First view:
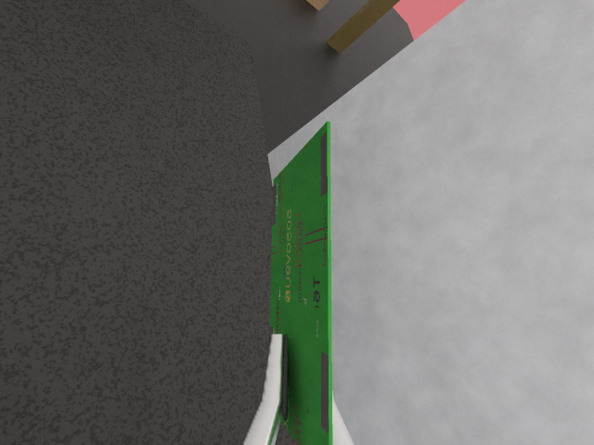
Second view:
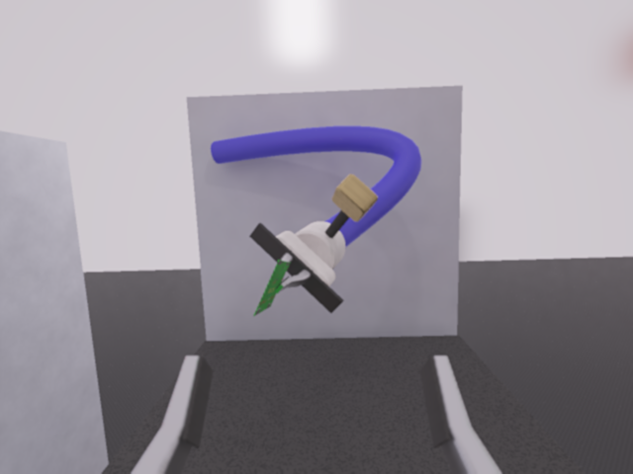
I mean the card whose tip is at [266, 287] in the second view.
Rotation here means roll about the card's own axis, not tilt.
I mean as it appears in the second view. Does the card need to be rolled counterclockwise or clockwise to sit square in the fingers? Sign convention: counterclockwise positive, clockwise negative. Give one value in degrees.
-19
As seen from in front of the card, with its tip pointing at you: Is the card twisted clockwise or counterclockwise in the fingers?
Counterclockwise
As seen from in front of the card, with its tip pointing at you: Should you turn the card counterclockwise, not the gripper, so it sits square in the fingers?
No
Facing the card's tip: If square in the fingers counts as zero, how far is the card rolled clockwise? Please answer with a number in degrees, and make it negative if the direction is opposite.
-19
